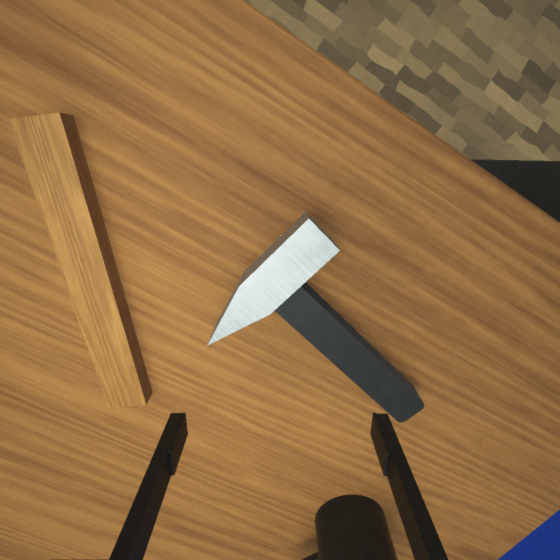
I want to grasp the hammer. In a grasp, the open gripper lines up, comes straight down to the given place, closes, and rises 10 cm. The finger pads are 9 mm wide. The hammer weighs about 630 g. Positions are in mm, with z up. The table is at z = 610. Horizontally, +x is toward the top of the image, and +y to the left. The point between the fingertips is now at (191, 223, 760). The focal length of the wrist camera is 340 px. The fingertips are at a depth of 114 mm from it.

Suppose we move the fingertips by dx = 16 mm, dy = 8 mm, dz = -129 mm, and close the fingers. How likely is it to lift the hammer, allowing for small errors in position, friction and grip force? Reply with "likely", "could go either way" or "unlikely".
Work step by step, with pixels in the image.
Open fingertips: (221, 263) and (313, 263)
Their height above the table: 21 mm
Way in: a finger hits the hammer at (315, 260).
Answer: unlikely

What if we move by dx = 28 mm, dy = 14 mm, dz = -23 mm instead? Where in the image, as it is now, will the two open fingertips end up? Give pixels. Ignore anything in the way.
(157, 317) and (323, 317)

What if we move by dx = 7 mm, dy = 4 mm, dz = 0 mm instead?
(173, 406) and (361, 406)

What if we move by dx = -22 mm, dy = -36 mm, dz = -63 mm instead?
(289, 368) and (405, 368)

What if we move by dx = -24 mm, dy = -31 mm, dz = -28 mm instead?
(279, 418) and (421, 418)

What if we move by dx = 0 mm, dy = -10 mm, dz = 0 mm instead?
(217, 423) and (402, 423)

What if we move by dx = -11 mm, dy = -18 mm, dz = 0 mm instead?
(243, 447) and (421, 447)
